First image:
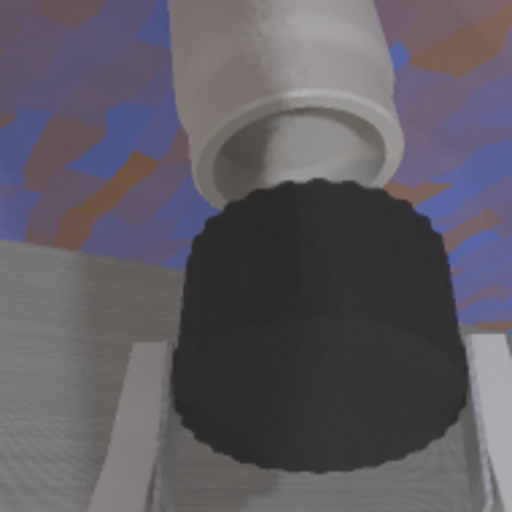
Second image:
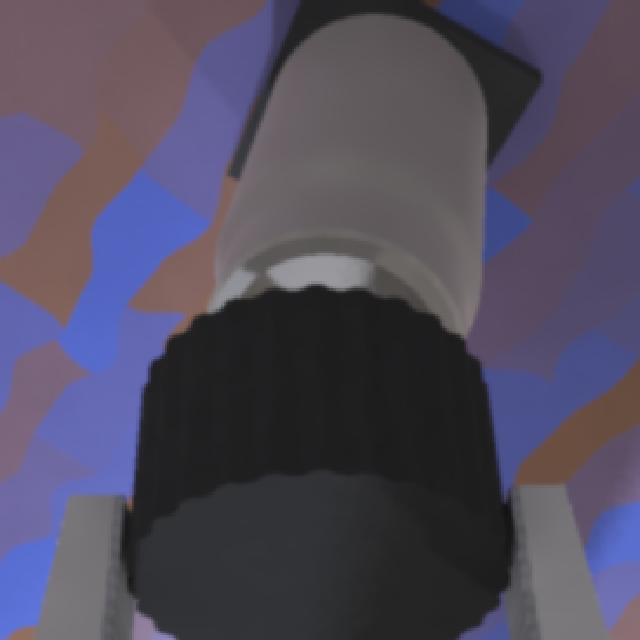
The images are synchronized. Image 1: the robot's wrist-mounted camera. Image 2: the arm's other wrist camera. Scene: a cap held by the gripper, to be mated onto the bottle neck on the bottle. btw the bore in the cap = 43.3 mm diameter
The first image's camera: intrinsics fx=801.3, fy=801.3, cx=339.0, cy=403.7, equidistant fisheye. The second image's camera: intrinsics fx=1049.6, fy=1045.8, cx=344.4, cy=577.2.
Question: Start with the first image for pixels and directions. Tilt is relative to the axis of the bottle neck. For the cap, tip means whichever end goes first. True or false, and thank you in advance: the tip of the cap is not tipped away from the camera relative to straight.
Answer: False
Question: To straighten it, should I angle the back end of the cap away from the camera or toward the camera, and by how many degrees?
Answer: Away from the camera, 12 degrees
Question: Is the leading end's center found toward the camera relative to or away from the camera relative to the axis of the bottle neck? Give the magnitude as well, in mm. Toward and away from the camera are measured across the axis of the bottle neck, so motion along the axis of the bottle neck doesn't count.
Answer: Away, 4.7 mm
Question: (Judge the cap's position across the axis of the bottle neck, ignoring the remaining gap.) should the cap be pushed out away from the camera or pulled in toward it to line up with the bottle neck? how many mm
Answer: pulled in toward the camera, 4.7 mm
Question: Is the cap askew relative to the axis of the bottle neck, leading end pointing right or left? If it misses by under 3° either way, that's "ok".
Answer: Right
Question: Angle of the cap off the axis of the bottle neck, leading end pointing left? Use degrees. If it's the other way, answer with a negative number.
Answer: -7
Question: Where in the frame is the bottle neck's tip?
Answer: x=299, y=166
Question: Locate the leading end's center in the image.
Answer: x=317, y=275
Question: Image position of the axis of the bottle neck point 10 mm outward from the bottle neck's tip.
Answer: x=307, y=207
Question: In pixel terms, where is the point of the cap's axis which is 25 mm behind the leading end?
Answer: x=320, y=388
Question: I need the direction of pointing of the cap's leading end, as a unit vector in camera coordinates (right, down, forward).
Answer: [-0.03, -0.85, 0.53]
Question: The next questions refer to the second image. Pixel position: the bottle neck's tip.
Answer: x=333, y=351
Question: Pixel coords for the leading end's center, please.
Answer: x=316, y=414
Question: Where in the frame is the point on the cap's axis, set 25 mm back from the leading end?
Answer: x=319, y=563
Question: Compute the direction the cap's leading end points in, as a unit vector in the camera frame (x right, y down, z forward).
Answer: [-0.03, -0.85, 0.53]
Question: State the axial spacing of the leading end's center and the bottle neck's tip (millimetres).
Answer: 22.2 mm
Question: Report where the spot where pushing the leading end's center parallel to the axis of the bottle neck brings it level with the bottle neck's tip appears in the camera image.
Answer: x=334, y=325
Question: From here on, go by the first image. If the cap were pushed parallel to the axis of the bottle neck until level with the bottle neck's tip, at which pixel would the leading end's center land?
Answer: x=300, y=180
